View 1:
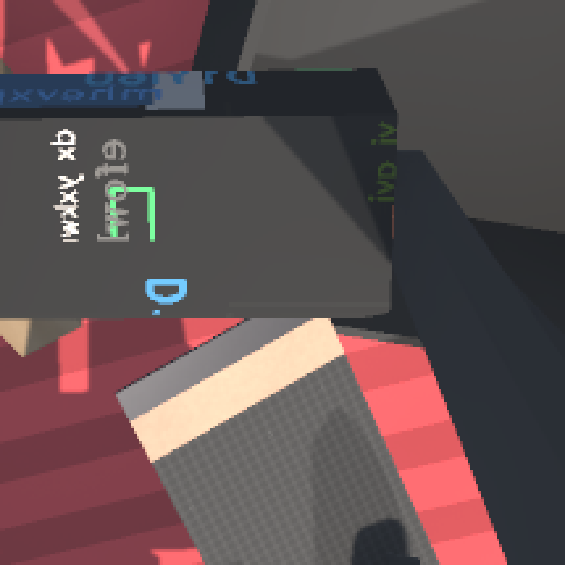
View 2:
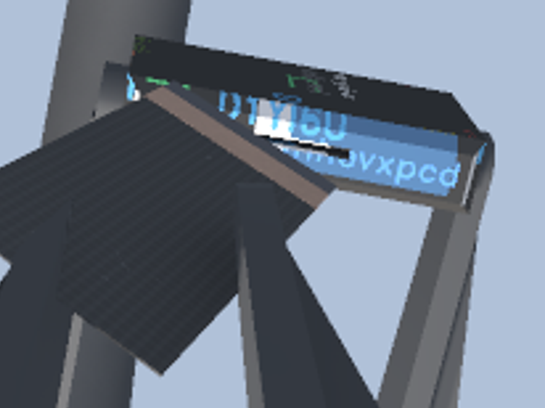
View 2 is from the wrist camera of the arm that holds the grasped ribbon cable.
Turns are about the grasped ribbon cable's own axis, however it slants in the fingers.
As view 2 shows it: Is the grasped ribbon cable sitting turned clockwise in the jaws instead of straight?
yes
